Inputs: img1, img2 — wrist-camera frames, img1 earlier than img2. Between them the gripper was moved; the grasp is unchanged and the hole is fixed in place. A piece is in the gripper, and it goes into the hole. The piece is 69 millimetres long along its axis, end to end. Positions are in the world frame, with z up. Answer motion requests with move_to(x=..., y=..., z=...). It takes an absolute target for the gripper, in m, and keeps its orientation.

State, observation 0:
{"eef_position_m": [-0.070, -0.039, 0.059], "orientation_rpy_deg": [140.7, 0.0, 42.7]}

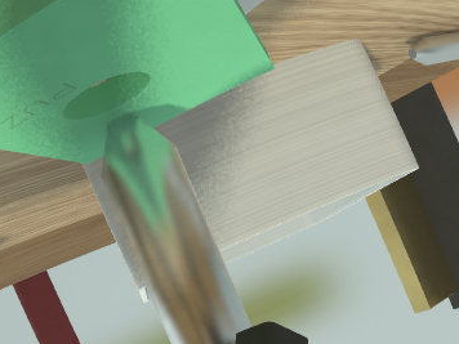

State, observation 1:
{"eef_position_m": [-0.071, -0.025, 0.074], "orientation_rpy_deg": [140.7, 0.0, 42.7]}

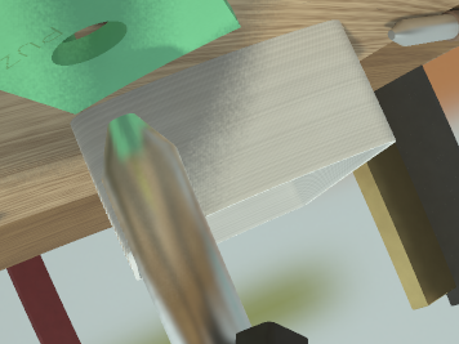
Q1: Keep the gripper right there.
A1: move_to(x=-0.071, y=-0.025, z=0.074)
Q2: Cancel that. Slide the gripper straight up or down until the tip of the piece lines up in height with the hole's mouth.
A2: move_to(x=-0.071, y=-0.025, z=0.059)
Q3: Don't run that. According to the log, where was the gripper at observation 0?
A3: [-0.070, -0.039, 0.059]
